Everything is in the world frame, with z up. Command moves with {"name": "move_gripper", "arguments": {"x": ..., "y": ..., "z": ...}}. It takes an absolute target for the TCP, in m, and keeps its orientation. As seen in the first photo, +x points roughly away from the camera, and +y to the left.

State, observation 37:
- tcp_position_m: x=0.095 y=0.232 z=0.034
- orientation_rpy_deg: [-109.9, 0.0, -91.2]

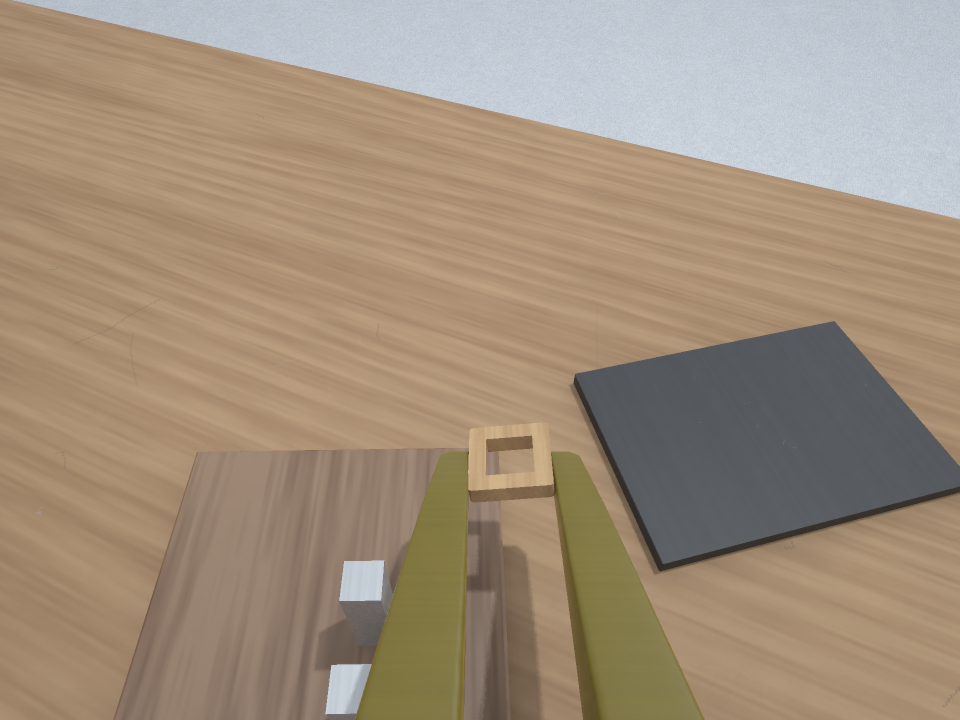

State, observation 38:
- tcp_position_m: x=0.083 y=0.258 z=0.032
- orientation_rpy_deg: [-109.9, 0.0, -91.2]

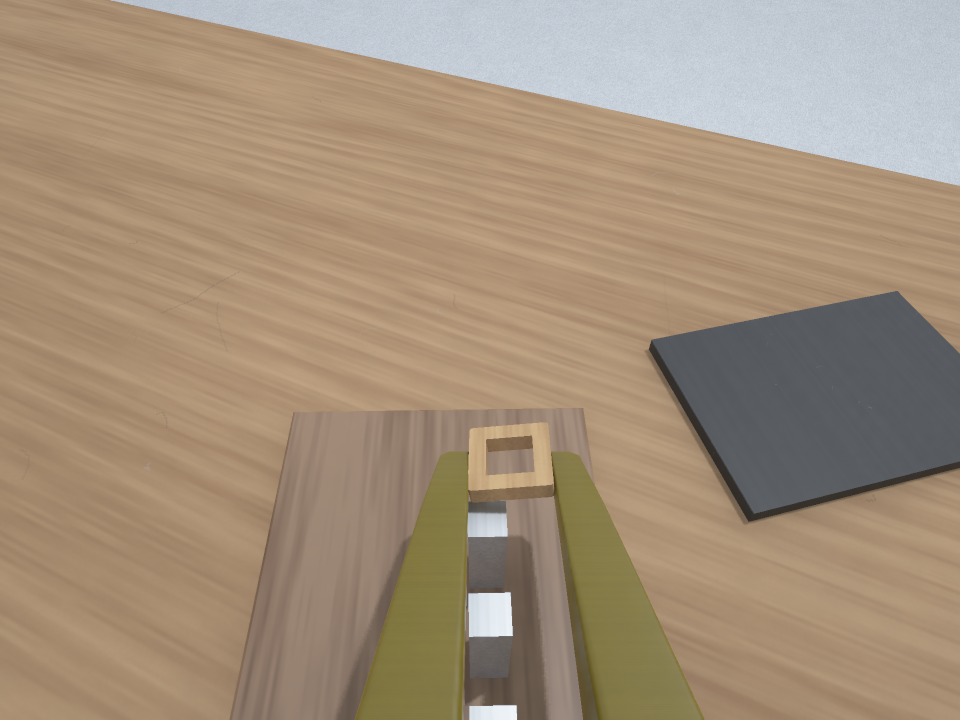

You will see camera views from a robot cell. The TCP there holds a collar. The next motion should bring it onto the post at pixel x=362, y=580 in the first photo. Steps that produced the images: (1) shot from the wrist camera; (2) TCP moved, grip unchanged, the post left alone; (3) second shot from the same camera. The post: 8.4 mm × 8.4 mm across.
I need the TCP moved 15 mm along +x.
{"name": "move_gripper", "arguments": {"x": 0.098, "y": 0.258, "z": 0.032}}
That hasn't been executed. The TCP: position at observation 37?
x=0.095 y=0.232 z=0.034
